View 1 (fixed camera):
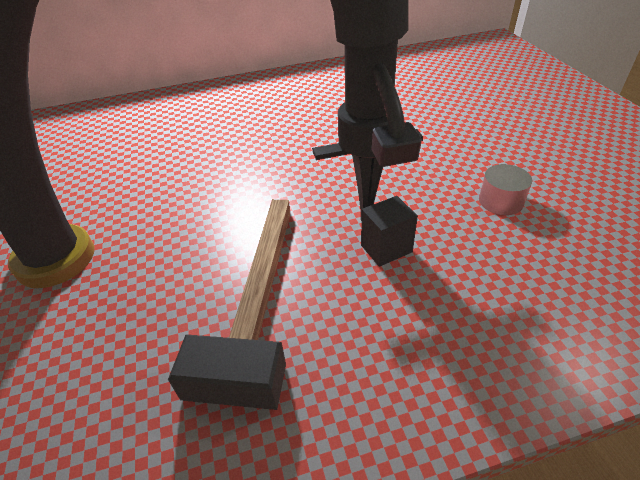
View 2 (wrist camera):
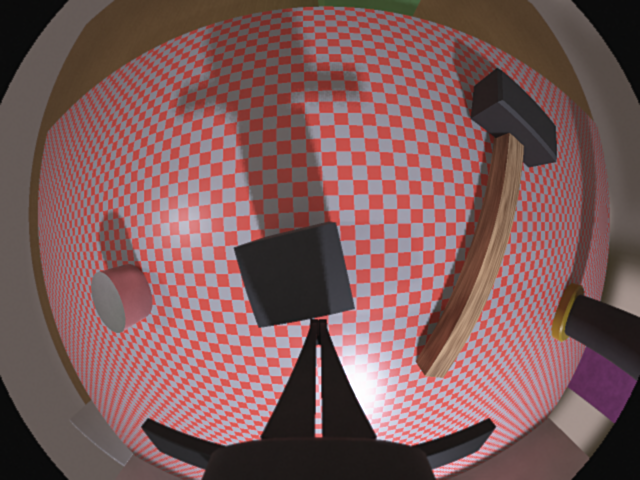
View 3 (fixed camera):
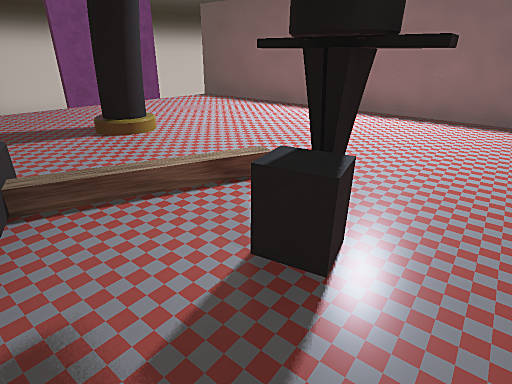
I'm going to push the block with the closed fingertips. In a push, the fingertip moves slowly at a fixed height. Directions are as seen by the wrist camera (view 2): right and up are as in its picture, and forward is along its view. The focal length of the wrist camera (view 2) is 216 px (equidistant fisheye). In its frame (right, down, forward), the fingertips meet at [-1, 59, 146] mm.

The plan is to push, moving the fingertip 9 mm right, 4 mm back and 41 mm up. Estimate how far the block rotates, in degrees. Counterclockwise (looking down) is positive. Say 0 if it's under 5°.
32
